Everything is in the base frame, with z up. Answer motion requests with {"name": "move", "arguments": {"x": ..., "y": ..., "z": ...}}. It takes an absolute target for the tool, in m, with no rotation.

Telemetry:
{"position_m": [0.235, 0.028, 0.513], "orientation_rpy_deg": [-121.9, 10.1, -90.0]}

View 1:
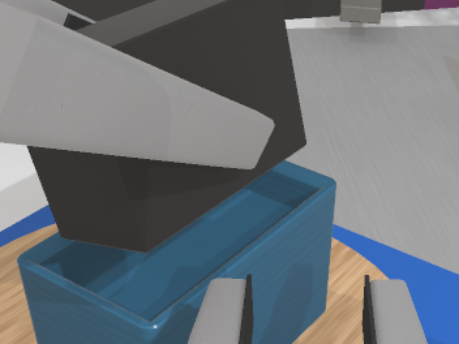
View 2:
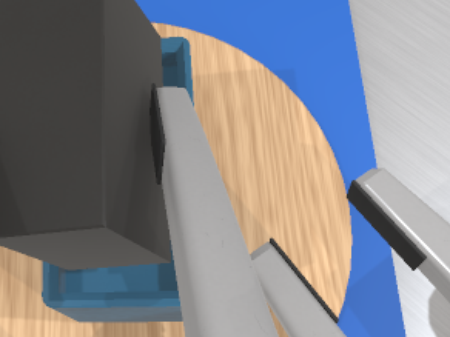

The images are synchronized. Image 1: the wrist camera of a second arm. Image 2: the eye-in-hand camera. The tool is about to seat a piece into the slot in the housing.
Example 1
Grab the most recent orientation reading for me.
[-121.9, 10.1, -90.0]

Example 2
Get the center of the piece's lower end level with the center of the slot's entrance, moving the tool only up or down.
{"name": "move", "arguments": {"x": 0.235, "y": 0.028, "z": 0.507}}
